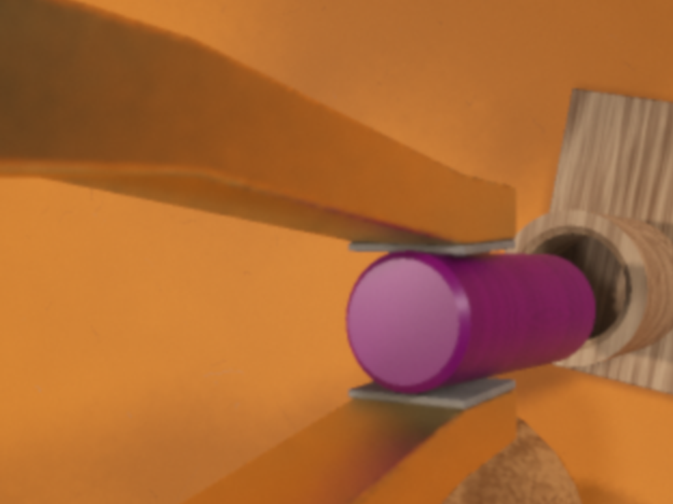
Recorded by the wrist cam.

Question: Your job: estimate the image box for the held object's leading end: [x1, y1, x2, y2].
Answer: [502, 261, 591, 356]
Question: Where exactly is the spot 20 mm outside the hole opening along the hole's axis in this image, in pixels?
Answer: (541, 289)
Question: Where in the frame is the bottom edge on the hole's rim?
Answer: (575, 342)
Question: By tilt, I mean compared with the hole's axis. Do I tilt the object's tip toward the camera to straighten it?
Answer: No.
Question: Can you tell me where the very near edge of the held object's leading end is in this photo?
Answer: (590, 304)
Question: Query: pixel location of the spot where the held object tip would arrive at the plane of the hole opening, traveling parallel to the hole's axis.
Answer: (573, 305)
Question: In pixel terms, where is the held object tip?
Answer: (545, 308)
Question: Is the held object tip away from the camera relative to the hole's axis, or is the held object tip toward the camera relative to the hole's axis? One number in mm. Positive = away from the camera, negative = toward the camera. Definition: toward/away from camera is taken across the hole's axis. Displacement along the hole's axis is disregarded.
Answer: -0.4
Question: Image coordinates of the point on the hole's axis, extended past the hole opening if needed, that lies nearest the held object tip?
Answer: (541, 289)
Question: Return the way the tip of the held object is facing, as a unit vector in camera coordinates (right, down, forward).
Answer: [0.45, 0.07, 0.89]
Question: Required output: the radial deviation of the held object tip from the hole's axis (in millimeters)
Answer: 3.9 mm
